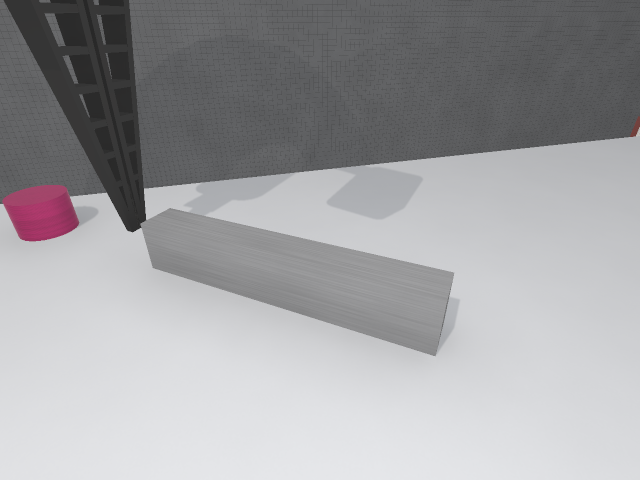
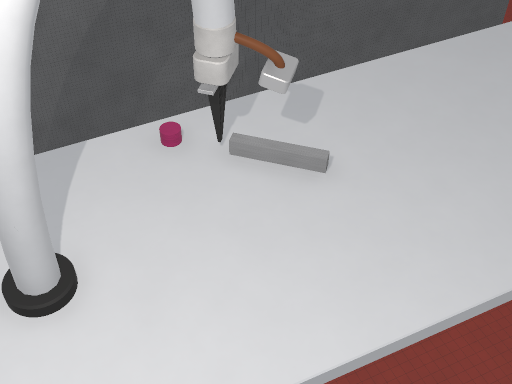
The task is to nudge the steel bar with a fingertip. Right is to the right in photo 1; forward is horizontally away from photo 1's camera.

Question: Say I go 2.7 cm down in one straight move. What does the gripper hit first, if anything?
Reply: The table
